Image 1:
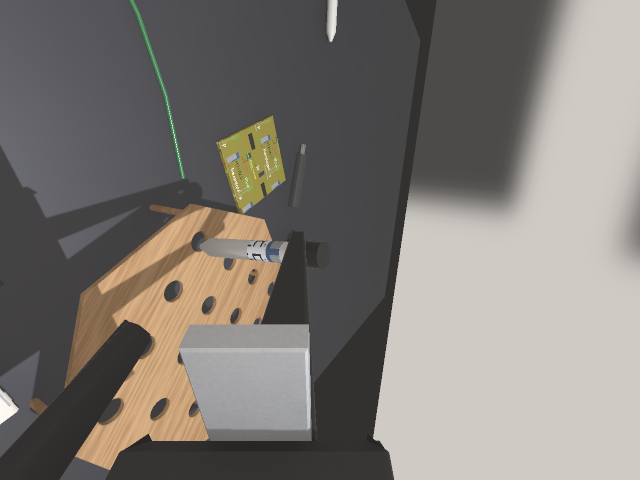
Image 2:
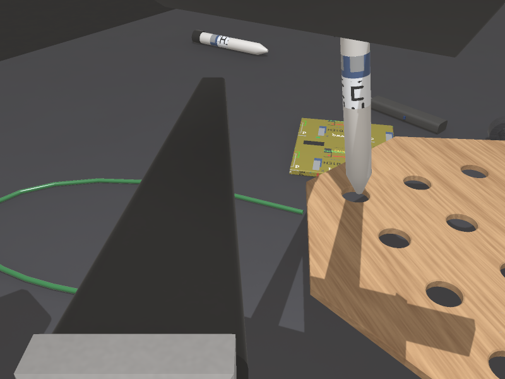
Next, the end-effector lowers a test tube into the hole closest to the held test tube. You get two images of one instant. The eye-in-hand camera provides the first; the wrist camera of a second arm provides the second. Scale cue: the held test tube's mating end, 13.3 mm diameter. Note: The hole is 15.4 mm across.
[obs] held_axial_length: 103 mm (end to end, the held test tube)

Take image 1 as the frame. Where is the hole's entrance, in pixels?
(200, 241)
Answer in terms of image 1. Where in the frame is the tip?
(201, 246)
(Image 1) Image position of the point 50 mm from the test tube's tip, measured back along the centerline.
(252, 250)
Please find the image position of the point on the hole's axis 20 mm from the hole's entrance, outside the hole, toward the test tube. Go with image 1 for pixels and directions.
(220, 246)
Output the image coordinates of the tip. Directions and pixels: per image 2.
(359, 192)
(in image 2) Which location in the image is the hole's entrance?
(355, 193)
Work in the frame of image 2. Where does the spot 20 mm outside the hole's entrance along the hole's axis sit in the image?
(360, 162)
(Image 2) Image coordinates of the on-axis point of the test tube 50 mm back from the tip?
(356, 105)
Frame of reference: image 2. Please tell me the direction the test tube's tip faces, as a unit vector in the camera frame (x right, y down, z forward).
[0.13, 0.85, 0.51]
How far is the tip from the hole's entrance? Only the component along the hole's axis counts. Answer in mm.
3.0 mm
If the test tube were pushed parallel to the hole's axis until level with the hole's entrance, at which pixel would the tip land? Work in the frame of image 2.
(358, 197)
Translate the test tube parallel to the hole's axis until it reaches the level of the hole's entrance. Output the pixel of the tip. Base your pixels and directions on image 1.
(198, 245)
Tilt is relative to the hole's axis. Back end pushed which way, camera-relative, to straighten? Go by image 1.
Away from the camera.
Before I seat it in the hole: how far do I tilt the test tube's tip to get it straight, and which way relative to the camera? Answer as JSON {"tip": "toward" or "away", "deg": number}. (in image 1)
{"tip": "toward", "deg": 5.3}
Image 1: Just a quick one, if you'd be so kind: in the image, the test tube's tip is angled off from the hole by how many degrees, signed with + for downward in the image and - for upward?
+6.7°
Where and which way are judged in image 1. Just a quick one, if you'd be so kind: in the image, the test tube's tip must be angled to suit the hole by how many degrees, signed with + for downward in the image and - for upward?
-6.7°
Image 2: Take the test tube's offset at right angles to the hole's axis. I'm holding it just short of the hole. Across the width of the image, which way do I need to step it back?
To the left.
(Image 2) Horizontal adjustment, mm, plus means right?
-1.7 mm
